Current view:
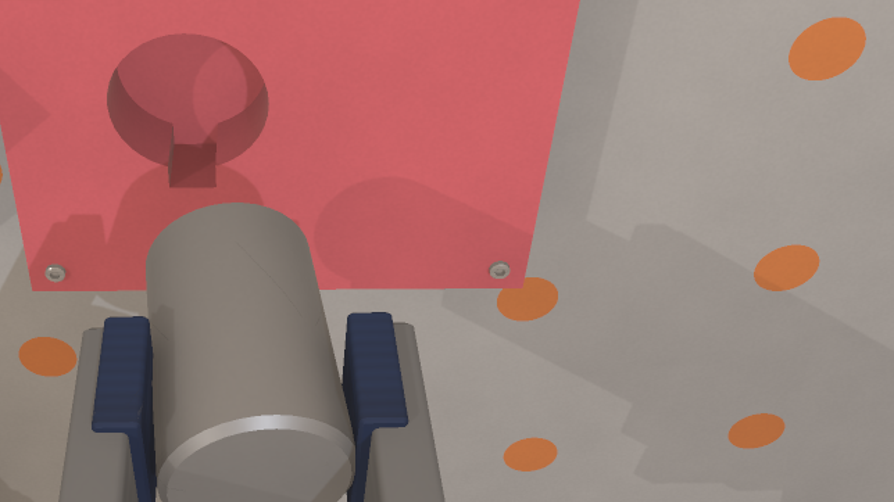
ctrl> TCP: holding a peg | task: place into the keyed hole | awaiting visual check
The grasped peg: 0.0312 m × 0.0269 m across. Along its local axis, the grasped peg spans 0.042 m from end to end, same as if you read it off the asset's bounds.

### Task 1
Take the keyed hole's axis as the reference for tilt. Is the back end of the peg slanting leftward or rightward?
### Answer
It slants rightward.
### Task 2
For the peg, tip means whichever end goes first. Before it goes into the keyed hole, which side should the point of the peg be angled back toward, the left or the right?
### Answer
It should be angled back toward the right.
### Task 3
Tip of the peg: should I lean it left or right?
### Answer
Right.
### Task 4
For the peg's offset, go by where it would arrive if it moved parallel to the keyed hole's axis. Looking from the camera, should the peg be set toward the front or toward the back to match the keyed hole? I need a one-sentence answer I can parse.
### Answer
It should be set toward the front.
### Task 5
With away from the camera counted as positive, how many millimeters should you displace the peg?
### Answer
-12.5 mm
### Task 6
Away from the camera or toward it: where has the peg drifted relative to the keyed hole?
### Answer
Away from it
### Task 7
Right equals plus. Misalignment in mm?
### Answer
8.5 mm
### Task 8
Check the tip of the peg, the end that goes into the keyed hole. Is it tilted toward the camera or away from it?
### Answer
Toward the camera
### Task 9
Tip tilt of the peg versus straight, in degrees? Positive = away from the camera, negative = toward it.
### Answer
-3°
